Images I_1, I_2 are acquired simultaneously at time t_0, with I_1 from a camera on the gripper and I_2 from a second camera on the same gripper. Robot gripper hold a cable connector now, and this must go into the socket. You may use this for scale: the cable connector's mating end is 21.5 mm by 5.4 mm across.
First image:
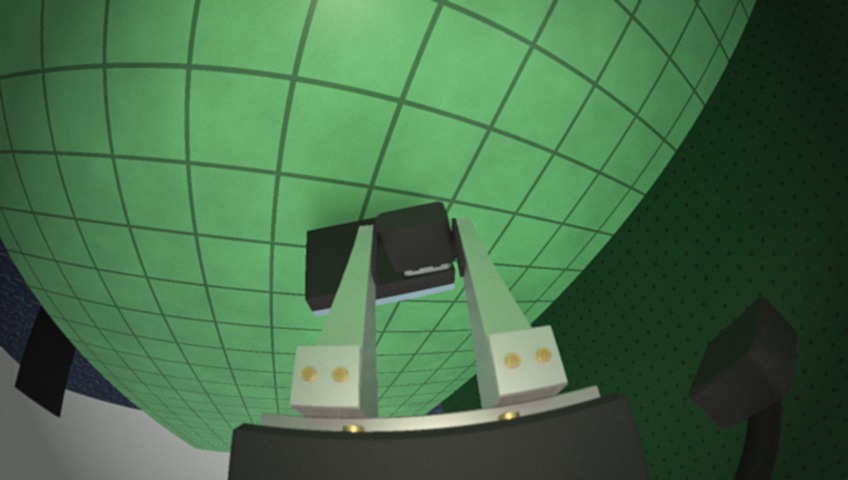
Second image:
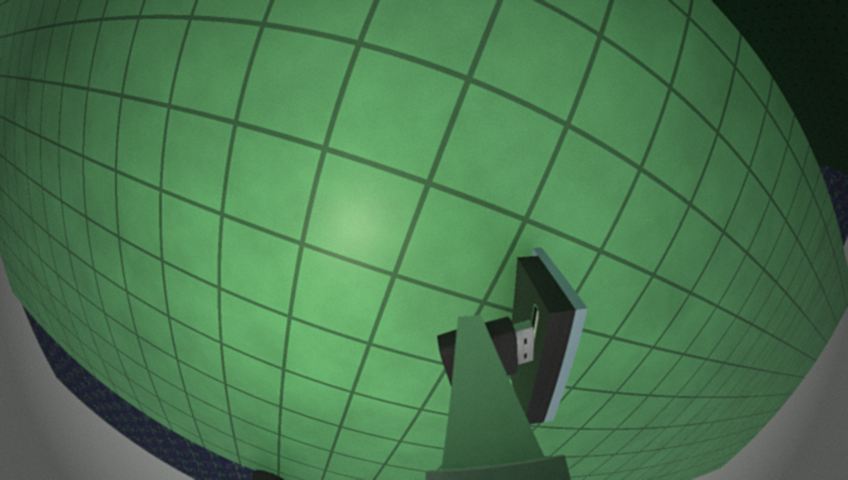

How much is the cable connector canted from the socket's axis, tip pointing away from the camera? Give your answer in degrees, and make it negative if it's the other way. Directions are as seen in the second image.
-5
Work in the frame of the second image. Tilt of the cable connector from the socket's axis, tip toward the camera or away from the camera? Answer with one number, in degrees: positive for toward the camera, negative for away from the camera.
5
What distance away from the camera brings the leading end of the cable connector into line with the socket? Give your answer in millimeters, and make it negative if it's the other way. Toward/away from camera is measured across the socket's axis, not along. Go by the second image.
12
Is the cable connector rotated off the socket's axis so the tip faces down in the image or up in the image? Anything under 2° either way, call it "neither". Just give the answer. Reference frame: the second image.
Up
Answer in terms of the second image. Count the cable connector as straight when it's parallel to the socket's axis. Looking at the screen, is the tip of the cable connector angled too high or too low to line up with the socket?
Too high
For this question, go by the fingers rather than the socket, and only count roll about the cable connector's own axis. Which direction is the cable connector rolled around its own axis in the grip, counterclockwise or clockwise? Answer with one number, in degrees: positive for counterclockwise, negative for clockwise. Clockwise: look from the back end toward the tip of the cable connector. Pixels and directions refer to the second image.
0
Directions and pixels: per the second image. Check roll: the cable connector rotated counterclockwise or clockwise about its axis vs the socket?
Clockwise
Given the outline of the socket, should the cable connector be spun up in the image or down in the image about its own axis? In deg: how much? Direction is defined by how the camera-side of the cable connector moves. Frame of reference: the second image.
9° up
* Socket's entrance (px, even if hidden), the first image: (413, 256)
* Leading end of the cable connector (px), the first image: (427, 267)
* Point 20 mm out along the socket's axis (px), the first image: (410, 226)
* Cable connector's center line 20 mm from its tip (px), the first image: (417, 240)
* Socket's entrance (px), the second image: (533, 328)
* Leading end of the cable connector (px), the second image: (531, 341)
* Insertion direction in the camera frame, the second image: [1.00, -0.06, -0.03]
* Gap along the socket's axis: 5 mm
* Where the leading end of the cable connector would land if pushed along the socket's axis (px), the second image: (543, 339)
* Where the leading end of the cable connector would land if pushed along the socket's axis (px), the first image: (427, 274)
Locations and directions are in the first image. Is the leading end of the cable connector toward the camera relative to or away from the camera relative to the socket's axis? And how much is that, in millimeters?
11 mm toward
